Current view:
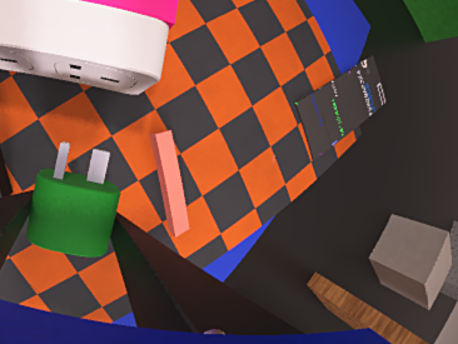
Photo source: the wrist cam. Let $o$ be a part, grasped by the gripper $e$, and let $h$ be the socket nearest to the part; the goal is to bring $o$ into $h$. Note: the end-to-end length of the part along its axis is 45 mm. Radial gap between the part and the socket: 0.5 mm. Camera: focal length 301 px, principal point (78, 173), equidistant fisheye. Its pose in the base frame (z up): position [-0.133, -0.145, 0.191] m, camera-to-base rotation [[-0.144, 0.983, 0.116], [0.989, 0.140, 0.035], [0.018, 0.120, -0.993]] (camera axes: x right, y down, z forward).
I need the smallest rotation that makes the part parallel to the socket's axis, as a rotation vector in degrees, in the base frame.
[0, 0, 0]
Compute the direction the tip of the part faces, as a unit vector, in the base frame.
[-1.00, 0.06, 0.00]
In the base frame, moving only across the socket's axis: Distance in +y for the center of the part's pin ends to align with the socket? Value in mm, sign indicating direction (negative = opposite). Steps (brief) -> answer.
Move right ≈ -2.9 mm, along [0.06, 1.00, 0.04]
Move away from the camera ≈ 2.7 mm, along [0.00, 0.04, -1.00]
y: -2.9 × 1.0 + 2.7 × 0.04 = -2.8 mm
Answer: -2.8
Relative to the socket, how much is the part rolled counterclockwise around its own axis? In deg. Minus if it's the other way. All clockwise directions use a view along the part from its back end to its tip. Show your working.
Across its tip, its midline runs from (61, 141) to (109, 152)
Matched to the socket, that would run from (61, 141) to (109, 152)
So it's rolled about 0°
Answer: 0
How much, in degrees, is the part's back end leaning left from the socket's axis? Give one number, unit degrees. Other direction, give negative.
0
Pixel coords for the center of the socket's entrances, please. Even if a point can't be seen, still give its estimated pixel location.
(94, 76)
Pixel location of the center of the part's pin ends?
(85, 146)
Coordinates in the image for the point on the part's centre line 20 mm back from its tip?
(77, 188)
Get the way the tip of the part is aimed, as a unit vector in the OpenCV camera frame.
[0.21, -0.97, -0.12]
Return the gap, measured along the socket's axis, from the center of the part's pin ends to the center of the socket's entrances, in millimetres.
34.2
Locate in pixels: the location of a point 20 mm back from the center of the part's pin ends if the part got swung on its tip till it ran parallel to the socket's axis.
(77, 188)
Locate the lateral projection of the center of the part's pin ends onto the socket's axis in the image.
(79, 145)
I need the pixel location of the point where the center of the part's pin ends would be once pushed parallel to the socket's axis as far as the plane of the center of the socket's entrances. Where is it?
(100, 76)
